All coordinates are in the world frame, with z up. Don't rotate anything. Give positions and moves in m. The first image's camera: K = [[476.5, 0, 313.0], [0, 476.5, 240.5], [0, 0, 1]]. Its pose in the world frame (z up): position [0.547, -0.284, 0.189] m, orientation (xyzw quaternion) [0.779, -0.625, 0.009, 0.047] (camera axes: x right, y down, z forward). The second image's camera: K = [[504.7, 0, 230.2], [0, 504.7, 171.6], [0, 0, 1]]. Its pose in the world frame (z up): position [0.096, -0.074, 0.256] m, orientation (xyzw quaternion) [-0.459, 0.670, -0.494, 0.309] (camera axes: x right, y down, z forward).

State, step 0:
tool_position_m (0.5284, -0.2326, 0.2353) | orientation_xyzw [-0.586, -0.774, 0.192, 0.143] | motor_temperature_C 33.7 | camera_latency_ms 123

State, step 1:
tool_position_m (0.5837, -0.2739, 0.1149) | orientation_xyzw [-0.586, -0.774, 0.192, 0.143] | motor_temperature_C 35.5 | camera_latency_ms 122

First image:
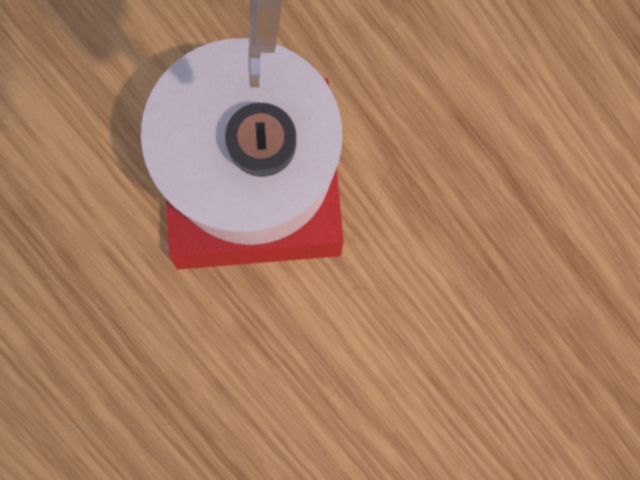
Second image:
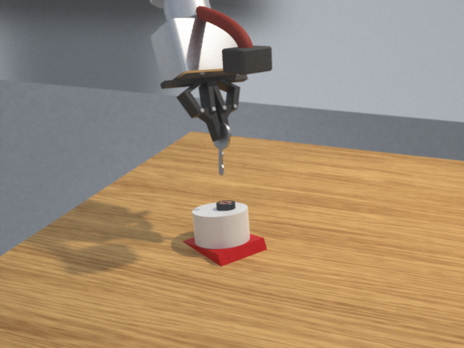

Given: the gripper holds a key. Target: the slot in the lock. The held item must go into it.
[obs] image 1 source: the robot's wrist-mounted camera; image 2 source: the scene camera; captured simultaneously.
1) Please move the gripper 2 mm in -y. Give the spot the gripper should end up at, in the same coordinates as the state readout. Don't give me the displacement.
(0.5837, -0.2759, 0.1149)
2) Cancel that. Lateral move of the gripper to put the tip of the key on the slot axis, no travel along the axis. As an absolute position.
(0.5806, -0.2748, 0.1155)
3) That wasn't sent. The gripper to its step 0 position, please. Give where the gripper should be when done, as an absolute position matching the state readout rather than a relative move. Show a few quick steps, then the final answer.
Now at (0.5837, -0.2739, 0.1149)
Move by (-0.0553, 0.0413, 0.1204)
x: 0.5837 - 0.0553 = 0.5284
y: -0.2739 + 0.0413 = -0.2326
z: 0.1149 + 0.1204 = 0.2353
So: (0.5284, -0.2326, 0.2353)
